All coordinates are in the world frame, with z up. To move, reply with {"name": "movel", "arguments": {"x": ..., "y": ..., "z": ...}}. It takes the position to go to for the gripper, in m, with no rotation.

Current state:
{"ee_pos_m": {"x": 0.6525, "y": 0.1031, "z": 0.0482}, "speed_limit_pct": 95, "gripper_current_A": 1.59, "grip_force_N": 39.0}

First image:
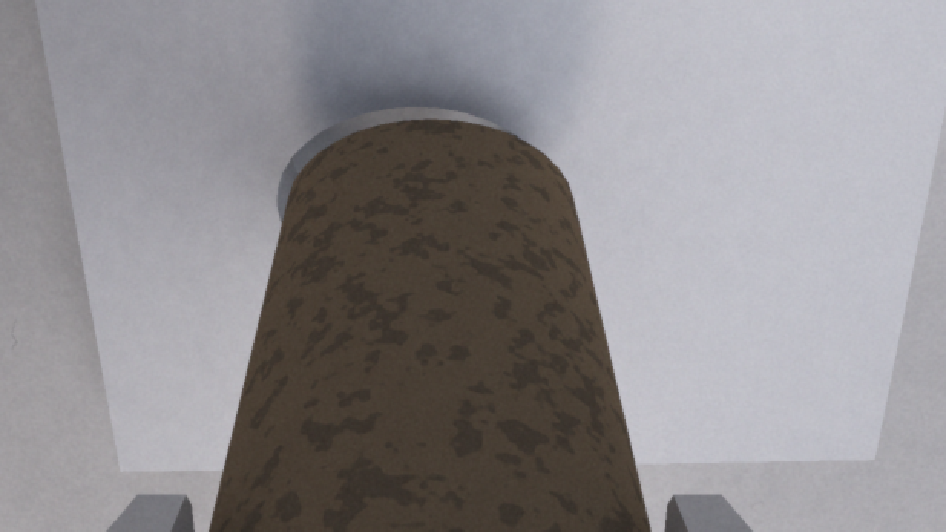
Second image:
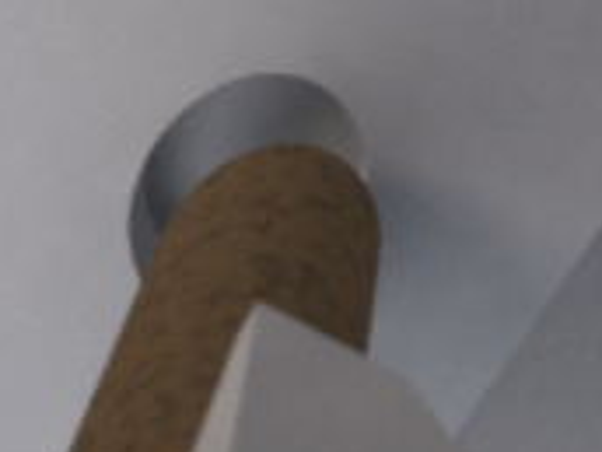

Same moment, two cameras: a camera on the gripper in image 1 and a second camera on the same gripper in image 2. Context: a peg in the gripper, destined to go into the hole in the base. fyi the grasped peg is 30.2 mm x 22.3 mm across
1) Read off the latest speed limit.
95%
